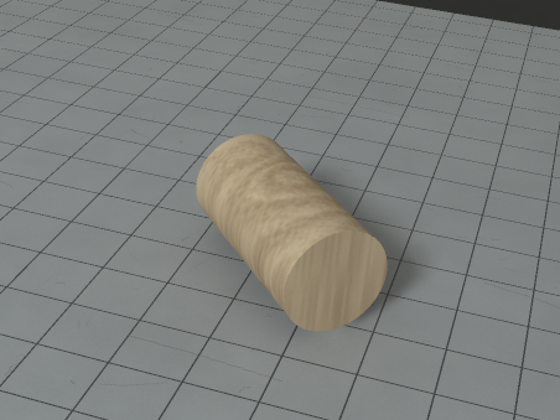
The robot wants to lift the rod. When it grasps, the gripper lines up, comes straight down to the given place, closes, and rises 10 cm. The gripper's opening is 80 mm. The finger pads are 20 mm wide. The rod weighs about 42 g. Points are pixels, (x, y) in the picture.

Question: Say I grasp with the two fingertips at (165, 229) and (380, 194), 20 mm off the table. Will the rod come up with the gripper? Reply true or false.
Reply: true
